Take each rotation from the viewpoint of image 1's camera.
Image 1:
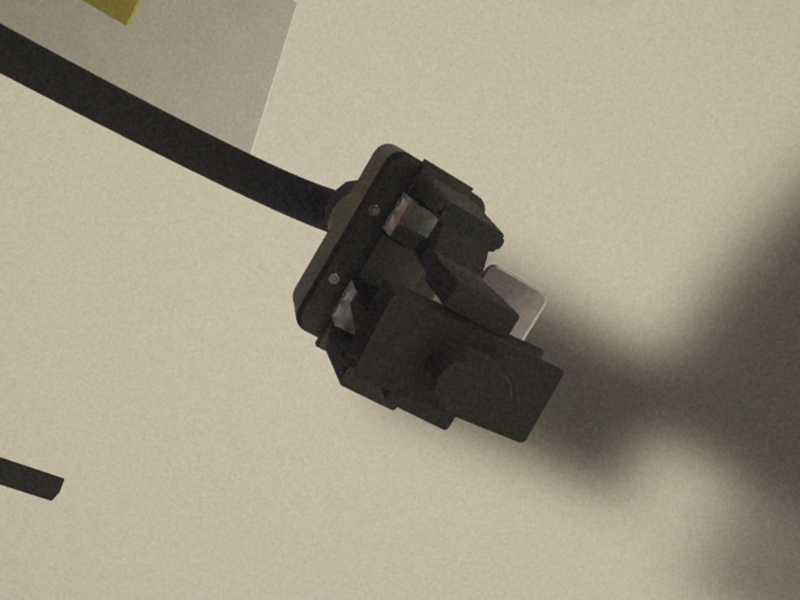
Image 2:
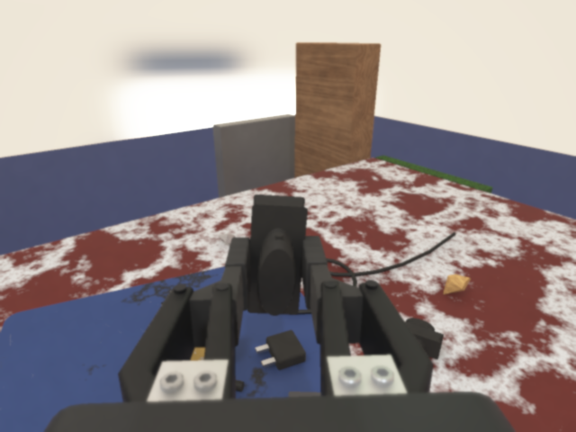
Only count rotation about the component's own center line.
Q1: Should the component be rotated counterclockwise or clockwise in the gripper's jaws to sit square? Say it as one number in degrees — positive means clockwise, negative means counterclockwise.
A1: 4
